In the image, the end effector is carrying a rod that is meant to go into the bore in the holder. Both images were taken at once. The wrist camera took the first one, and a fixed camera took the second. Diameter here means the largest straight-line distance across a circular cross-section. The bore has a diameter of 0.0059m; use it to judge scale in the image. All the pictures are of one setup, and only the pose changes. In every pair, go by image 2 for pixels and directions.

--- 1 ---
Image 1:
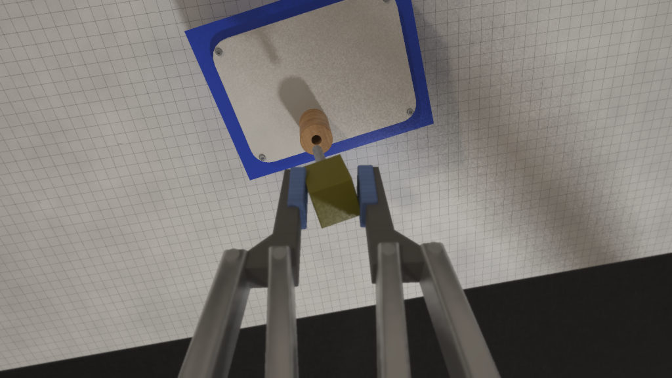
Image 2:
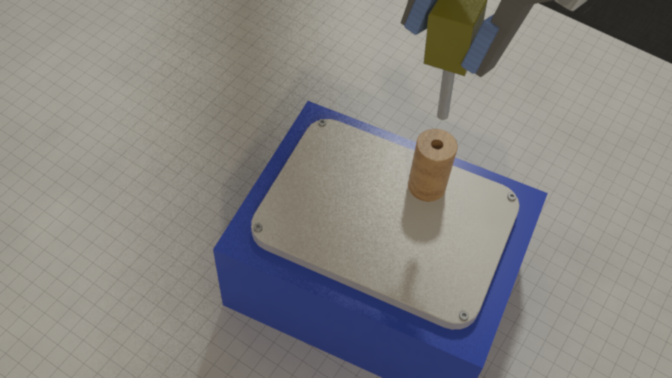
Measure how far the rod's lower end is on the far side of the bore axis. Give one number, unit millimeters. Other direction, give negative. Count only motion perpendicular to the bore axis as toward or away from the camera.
-3.2

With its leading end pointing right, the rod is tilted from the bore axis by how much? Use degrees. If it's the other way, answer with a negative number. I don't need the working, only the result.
4

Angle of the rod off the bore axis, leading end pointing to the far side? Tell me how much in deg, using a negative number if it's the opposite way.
-2
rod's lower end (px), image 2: (442, 116)
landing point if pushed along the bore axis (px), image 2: (434, 149)

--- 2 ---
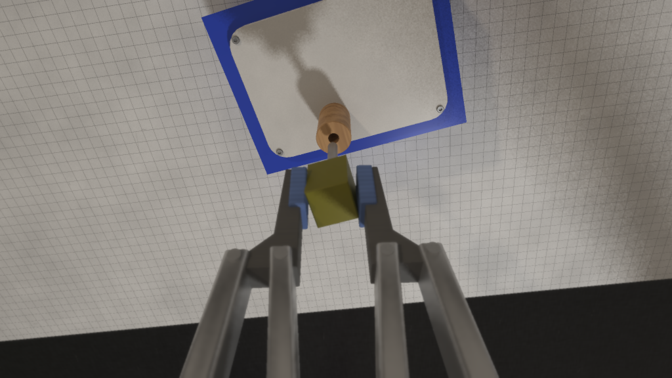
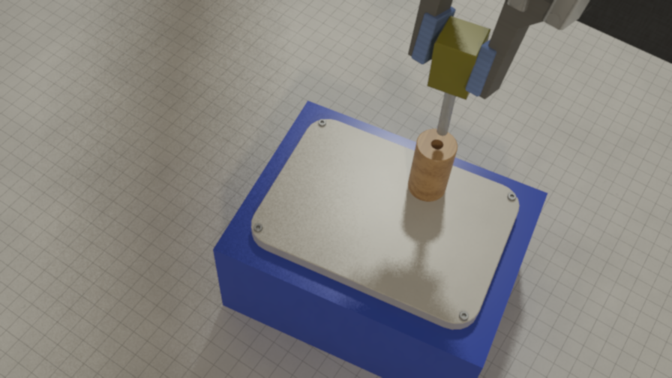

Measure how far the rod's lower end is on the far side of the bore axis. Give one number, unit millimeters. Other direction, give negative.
0.9

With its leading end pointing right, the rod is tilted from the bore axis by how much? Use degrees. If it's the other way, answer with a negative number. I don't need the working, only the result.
1
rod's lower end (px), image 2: (442, 132)
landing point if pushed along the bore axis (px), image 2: (439, 143)

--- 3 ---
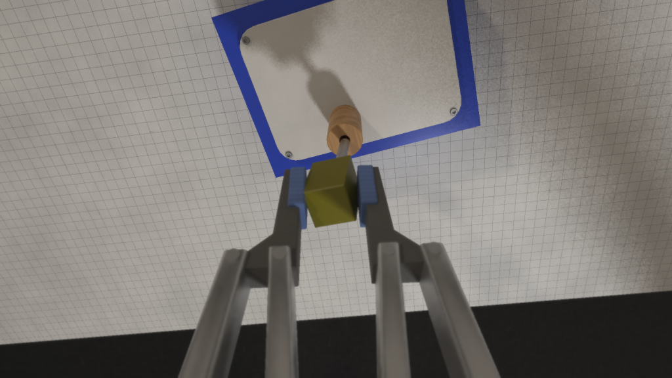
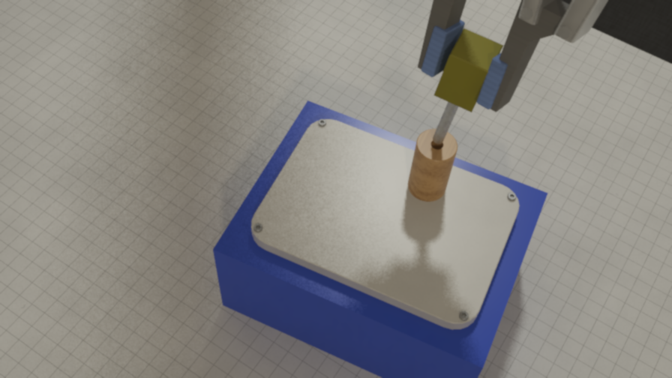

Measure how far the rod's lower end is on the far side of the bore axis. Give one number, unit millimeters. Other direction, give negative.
0.1

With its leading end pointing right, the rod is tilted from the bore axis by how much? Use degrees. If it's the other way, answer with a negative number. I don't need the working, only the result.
-6
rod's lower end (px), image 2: (437, 139)
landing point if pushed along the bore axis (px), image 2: (436, 144)
